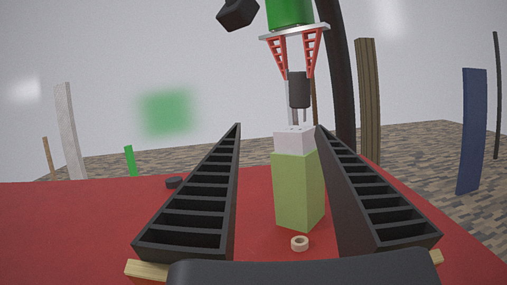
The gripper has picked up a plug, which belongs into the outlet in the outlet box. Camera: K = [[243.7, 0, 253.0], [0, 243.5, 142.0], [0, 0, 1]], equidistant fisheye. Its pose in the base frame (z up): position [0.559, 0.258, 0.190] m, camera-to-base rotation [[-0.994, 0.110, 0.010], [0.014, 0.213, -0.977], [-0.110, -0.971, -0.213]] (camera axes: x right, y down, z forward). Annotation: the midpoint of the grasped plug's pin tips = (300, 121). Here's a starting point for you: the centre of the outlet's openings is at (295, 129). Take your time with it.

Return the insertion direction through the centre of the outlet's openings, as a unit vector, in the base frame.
[0.00, 0.00, -1.00]
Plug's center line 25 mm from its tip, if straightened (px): (298, 102)
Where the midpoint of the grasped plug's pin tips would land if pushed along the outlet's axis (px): (300, 128)
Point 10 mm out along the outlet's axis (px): (295, 121)
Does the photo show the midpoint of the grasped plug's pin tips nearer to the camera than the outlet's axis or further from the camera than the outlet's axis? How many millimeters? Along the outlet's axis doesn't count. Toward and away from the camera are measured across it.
Can't tell exactly from this view: probably between 14 mm nearer and 17 mm further. I'd look again from closer, or from another side.
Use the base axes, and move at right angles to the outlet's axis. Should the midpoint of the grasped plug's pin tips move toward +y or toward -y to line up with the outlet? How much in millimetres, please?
Hard to tell from this view: somewhere between 4 mm -y and 18 mm +y. A closer look or another angle would help.
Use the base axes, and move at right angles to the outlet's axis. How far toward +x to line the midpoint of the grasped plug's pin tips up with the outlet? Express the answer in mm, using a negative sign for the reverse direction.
7
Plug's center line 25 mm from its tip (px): (299, 102)
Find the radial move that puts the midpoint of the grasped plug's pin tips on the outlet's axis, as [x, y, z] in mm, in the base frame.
[6.8, 0.8, 0.0]
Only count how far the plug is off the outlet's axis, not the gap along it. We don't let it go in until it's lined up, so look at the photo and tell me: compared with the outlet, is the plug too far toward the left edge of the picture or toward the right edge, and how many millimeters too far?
Toward the right edge, 7 mm
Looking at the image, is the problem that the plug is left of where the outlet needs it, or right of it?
It's right of it.
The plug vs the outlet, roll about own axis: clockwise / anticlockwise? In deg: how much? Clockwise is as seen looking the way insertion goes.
Unclear from this view: probably between 16.0° clockwise and 26.0° anticlockwise. I'd look again from closer, or from another side.
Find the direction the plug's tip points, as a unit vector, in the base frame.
[0.05, -0.07, -1.00]
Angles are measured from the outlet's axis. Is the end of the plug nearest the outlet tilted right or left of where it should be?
left
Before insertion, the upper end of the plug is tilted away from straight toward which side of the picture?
Right
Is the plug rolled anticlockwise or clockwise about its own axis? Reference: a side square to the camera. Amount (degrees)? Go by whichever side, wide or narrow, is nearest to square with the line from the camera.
Hard to tell from this view: somewhere between 59.0° clockwise and 16.0° clockwise. A closer look or another angle would help.
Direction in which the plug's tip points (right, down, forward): [0.06, 0.96, 0.28]
